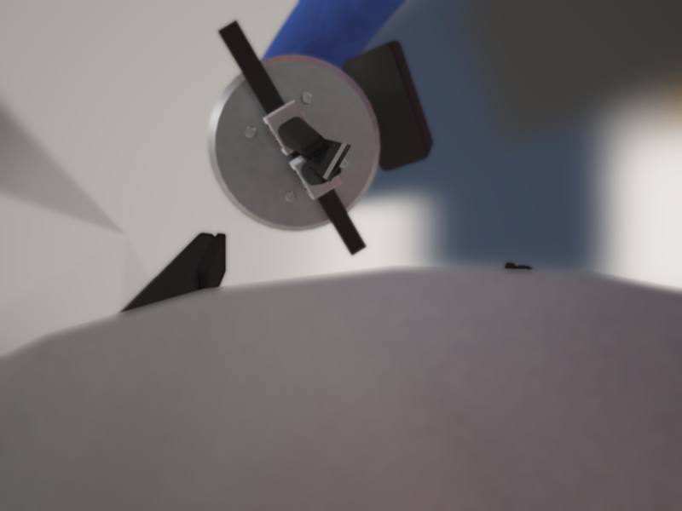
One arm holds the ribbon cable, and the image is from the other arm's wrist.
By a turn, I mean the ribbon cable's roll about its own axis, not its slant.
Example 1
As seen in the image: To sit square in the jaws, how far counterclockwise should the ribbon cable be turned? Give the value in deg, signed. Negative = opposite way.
-29

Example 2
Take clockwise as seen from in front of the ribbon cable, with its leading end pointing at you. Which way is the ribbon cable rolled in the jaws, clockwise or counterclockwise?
Counterclockwise

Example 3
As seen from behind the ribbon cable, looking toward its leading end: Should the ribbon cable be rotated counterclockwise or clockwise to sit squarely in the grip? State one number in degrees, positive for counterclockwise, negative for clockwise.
+29

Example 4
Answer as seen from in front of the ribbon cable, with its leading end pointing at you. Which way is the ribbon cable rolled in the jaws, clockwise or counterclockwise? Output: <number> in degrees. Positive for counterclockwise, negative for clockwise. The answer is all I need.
+29
